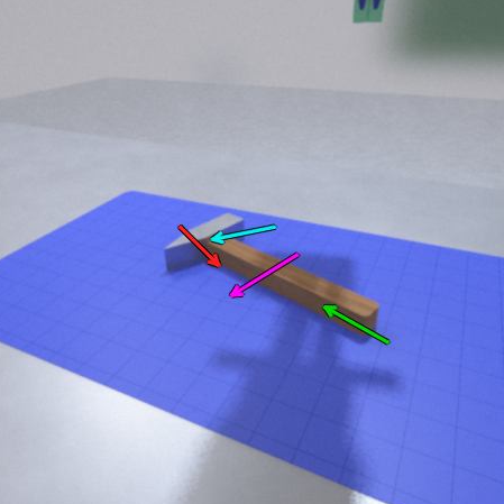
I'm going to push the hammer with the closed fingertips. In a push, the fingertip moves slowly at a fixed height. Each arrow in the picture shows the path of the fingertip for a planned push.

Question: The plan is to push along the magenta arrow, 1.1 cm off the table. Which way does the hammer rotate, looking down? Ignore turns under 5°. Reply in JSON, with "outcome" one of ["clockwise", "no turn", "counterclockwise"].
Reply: {"outcome": "clockwise"}

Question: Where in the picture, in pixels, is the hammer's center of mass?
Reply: (217, 242)

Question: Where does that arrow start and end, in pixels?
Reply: From (297, 254) to (232, 295)
